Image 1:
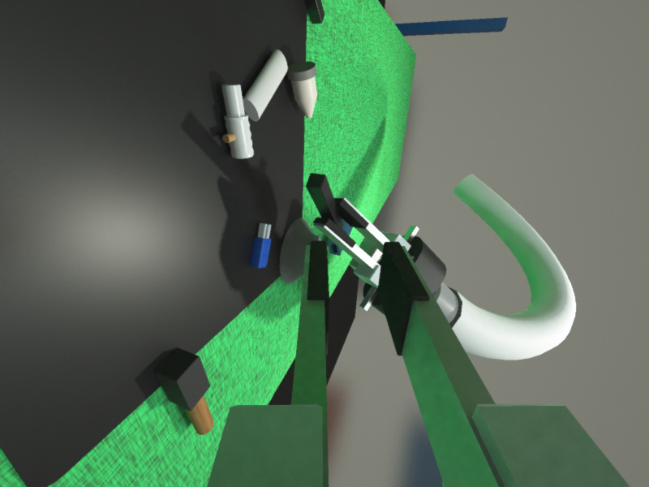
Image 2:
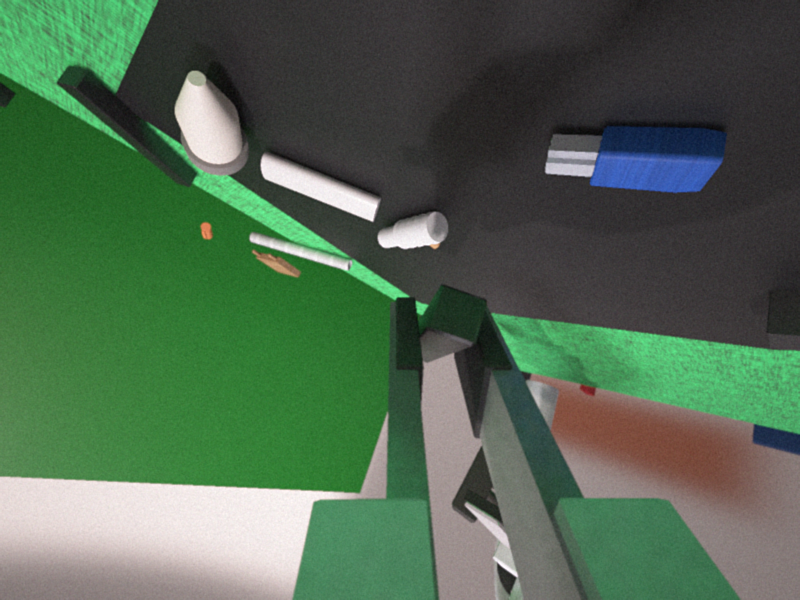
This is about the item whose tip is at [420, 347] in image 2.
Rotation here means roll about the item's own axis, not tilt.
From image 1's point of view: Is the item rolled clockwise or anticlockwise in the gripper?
anticlockwise
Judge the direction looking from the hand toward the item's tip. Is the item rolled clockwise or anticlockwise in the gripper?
clockwise
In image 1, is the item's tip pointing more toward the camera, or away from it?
toward
